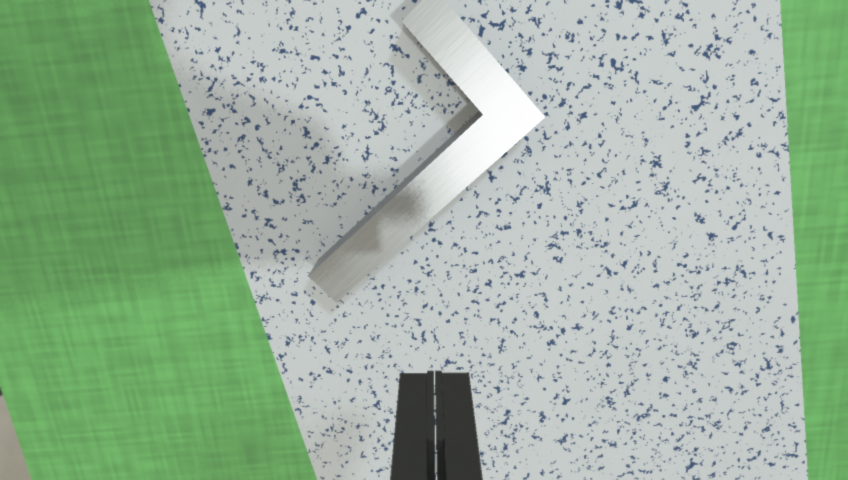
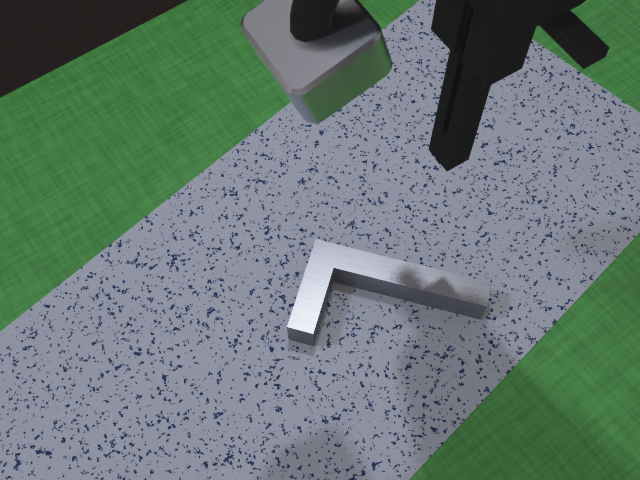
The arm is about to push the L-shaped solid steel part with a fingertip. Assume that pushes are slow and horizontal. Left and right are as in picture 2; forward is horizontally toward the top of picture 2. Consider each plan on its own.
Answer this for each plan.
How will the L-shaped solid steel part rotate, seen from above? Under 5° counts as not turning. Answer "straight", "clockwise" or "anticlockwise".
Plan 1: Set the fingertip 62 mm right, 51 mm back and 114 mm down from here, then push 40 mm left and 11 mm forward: straight
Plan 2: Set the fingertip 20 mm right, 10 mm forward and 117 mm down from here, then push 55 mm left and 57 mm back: clockwise
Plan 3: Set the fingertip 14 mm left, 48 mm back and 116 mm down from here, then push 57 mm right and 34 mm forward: anticlockwise
